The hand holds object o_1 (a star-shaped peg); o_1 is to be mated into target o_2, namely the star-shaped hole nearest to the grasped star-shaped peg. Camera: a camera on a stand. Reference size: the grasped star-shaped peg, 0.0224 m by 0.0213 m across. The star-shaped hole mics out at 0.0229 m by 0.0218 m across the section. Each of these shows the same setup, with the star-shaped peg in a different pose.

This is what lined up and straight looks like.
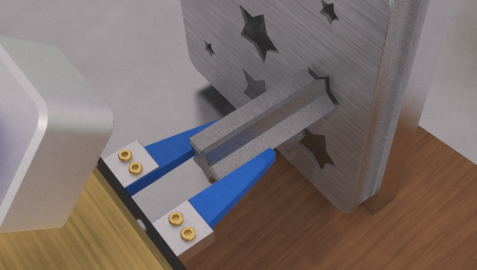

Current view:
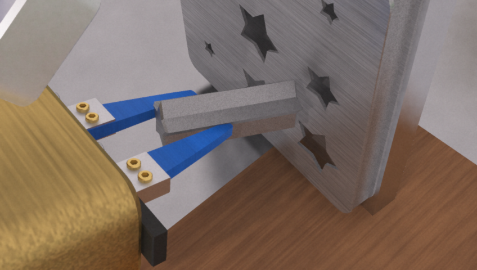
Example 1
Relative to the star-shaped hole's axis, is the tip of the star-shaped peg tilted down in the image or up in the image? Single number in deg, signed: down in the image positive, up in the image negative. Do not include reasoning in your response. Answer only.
20

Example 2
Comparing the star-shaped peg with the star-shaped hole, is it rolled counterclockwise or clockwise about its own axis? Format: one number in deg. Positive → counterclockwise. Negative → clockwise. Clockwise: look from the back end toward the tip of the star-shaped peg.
27
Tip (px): [292, 101]
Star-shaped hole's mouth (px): [321, 89]
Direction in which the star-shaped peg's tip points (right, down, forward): [0.93, -0.17, 0.33]

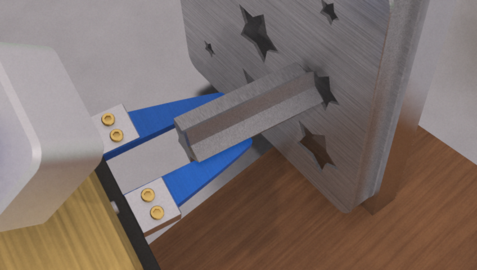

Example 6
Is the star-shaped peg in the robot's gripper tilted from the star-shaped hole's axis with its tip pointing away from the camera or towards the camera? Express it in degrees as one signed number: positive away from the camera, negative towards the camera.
-4

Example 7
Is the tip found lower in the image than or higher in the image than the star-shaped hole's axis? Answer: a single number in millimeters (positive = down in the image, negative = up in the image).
-4.5

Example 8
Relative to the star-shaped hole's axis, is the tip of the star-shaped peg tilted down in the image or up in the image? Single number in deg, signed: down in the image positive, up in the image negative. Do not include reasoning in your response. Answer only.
6

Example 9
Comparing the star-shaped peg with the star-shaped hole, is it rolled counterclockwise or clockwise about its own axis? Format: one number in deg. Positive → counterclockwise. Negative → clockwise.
4
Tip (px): [310, 84]
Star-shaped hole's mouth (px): [321, 89]
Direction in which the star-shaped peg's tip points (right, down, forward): [0.87, -0.42, 0.26]

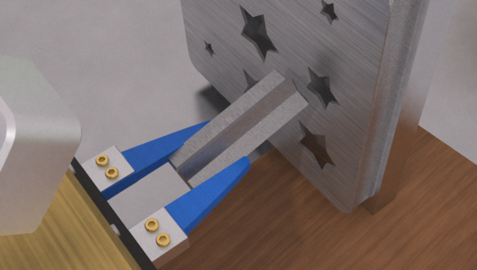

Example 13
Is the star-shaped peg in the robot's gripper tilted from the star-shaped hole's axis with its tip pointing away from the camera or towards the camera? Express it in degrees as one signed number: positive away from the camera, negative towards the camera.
-12

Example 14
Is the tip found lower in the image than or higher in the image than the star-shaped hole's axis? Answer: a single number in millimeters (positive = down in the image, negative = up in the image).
-6.8

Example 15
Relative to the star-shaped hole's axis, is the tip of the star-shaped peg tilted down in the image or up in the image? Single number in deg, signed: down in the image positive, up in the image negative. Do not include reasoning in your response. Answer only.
-7

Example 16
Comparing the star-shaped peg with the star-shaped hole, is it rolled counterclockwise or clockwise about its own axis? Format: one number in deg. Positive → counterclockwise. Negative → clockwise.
7
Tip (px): [293, 88]
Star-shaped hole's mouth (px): [321, 89]
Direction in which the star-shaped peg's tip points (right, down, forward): [0.77, -0.63, 0.14]

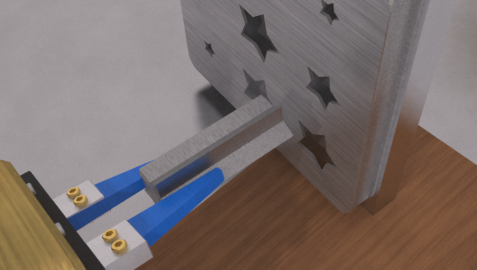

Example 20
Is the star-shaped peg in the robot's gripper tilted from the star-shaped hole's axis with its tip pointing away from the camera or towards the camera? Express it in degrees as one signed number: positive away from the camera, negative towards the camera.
0

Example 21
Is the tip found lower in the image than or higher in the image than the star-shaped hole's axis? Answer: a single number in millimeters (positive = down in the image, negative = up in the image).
0.0

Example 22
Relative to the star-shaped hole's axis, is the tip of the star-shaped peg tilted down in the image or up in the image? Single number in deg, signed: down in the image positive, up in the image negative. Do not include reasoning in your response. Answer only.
0

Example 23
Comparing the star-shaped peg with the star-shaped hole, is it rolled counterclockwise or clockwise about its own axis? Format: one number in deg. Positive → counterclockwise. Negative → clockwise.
0
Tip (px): [277, 117]
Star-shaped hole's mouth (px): [321, 89]
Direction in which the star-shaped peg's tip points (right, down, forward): [0.80, -0.50, 0.34]

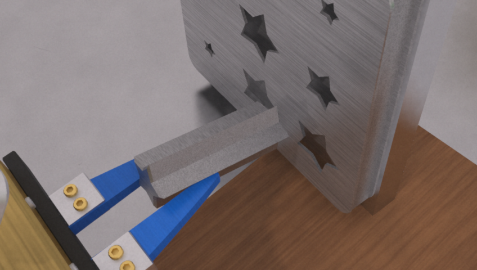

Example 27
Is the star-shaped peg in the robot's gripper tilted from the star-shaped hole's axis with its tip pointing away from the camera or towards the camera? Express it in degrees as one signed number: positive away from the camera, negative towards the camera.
7

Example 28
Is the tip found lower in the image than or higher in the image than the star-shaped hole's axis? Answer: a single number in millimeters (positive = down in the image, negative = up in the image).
1.2

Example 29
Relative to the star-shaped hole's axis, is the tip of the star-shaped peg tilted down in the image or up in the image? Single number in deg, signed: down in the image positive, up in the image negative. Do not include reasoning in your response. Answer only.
6

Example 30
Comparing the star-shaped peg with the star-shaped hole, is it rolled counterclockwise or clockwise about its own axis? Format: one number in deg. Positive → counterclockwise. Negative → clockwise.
13
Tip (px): [273, 123]
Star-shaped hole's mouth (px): [321, 89]
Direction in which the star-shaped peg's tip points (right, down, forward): [0.81, -0.38, 0.44]

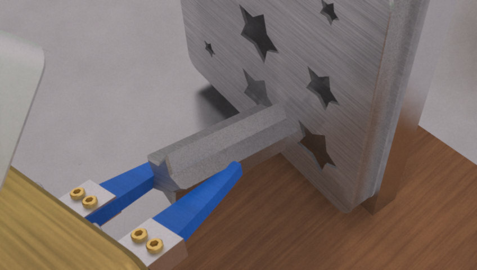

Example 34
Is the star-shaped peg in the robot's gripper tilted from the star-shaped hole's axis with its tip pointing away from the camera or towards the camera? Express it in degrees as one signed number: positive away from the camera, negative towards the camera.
18

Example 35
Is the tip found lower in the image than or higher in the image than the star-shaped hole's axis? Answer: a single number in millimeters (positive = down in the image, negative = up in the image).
2.4

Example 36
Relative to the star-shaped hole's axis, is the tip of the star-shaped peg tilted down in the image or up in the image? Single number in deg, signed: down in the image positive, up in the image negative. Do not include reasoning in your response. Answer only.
5

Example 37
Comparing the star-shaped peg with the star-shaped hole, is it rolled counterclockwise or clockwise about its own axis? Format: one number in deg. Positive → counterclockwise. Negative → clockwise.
23
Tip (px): [279, 122]
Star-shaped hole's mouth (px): [321, 89]
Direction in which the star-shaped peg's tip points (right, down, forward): [0.71, -0.34, 0.61]

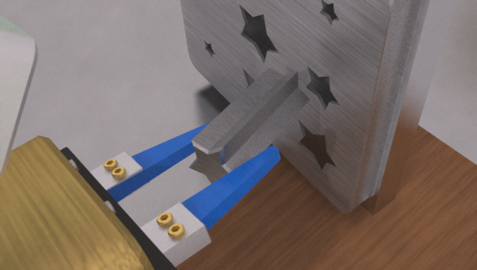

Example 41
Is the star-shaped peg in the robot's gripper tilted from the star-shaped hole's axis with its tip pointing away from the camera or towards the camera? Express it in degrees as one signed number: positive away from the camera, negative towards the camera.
25

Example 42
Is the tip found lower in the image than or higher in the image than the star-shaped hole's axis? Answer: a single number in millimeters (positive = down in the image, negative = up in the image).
-8.5

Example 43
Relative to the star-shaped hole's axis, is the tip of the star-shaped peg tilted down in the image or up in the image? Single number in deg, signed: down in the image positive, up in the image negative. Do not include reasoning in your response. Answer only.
-9

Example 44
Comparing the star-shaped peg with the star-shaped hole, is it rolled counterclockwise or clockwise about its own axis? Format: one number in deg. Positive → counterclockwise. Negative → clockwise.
1
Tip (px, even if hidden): [286, 87]
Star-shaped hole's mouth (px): [321, 89]
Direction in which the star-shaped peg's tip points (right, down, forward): [0.50, -0.51, 0.70]
